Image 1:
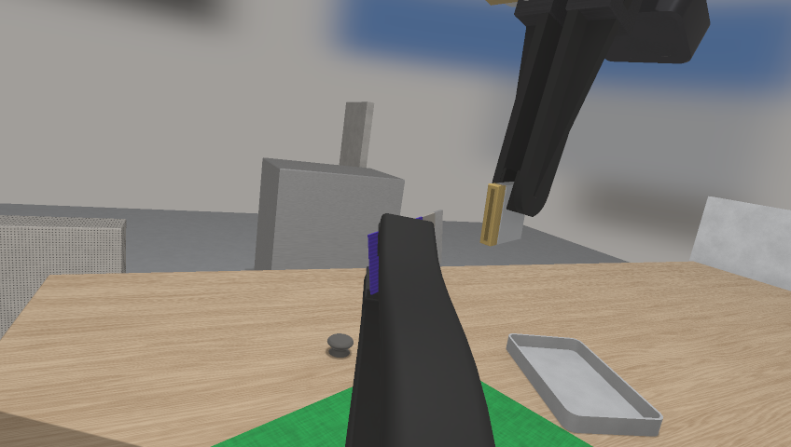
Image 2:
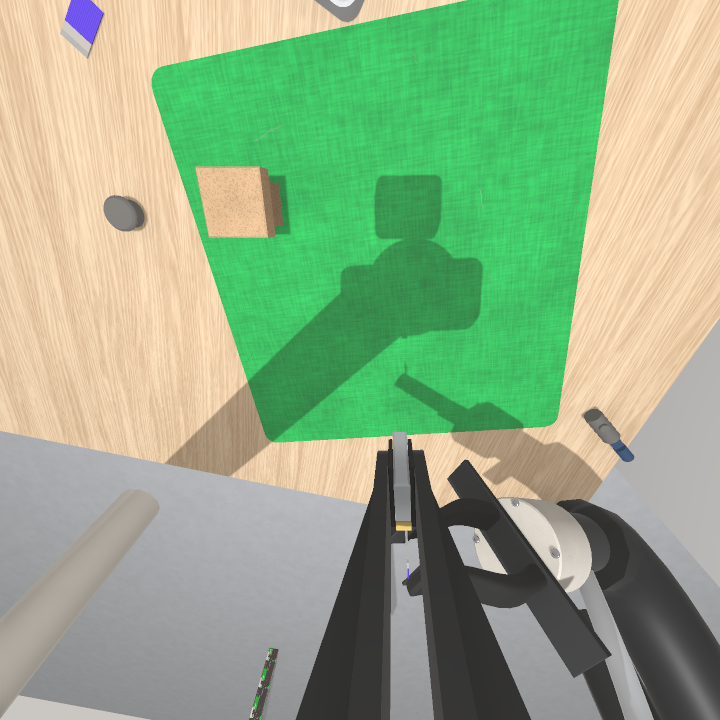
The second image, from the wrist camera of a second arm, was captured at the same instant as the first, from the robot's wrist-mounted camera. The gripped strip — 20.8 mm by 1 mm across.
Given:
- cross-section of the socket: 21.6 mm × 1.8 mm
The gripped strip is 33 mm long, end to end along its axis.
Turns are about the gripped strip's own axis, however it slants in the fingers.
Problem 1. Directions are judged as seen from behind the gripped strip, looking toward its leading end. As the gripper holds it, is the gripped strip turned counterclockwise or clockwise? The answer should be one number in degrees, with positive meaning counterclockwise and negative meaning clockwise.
22

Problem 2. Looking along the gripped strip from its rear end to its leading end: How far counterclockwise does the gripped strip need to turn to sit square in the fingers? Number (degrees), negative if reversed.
-22

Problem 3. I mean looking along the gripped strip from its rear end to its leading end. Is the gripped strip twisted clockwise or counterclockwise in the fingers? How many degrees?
Counterclockwise, 22°

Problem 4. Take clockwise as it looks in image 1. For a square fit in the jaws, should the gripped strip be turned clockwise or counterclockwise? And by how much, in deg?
Clockwise, 22°

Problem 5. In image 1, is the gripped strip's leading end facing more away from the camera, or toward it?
Away
